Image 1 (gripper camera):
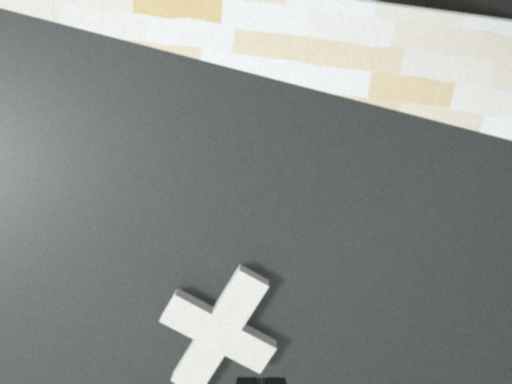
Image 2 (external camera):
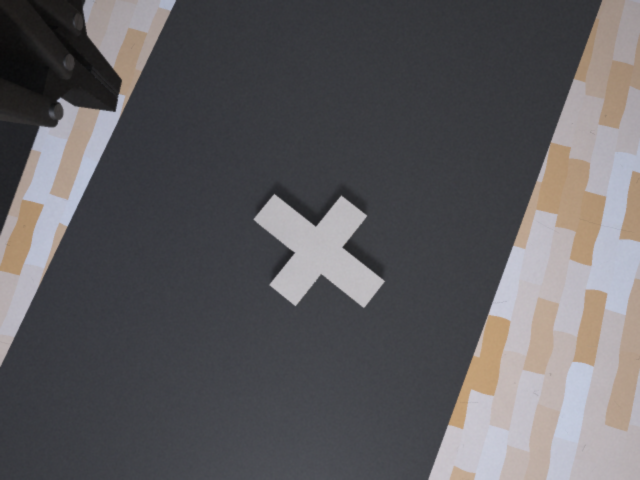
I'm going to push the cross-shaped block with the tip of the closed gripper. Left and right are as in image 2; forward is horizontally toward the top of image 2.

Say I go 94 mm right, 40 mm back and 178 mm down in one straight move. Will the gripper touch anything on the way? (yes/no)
yes
